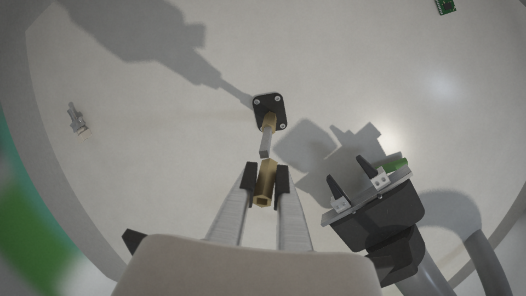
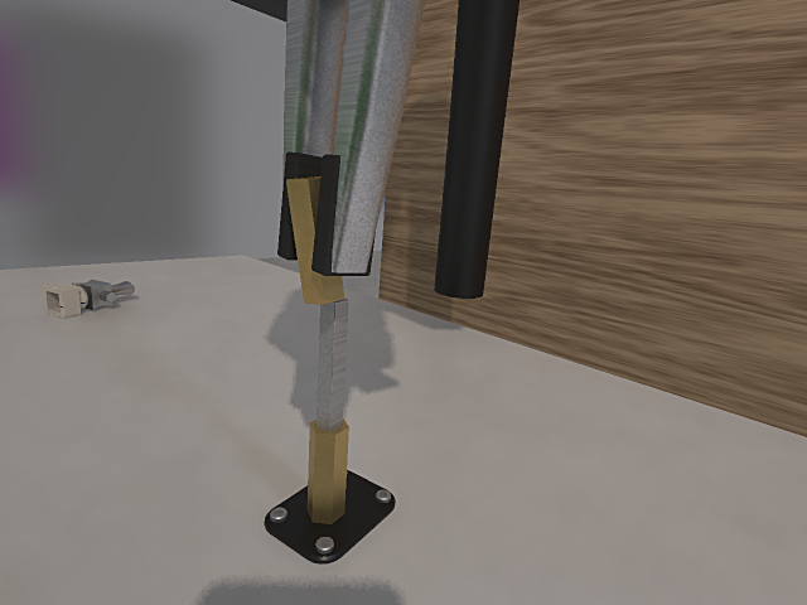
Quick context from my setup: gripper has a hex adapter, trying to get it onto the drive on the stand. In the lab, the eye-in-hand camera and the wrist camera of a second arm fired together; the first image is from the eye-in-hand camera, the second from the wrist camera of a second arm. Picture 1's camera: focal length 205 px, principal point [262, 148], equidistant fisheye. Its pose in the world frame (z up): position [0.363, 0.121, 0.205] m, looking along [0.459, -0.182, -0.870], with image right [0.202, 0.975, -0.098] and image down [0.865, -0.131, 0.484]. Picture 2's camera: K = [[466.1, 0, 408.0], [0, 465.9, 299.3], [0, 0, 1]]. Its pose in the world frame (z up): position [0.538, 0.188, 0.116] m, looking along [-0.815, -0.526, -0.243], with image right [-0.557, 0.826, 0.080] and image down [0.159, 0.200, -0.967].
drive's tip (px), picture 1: [263, 154]
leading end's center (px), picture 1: [269, 164]
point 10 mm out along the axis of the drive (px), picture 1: [262, 162]
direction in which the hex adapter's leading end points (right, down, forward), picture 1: [0.16, -0.61, 0.78]
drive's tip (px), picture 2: [334, 299]
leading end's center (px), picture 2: [324, 298]
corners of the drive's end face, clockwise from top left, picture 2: [319, 298], [334, 295], [349, 299], [335, 302]
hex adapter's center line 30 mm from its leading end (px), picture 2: [310, 192]
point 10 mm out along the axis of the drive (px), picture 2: [336, 267]
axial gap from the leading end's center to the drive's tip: 2.1 mm
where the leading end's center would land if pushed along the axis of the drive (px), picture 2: [324, 305]
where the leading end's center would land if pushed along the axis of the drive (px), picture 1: [269, 162]
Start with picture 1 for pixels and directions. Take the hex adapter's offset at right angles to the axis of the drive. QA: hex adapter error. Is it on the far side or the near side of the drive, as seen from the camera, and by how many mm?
Far side, 6.2 mm
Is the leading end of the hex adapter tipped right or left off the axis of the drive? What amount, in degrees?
right, 2.5°
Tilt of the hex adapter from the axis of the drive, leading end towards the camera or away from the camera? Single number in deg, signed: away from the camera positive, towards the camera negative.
-9.1
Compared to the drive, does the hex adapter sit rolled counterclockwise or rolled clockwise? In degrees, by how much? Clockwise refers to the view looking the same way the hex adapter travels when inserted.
clockwise, 15.6°
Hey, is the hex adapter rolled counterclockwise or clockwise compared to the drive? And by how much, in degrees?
clockwise, 15.6°
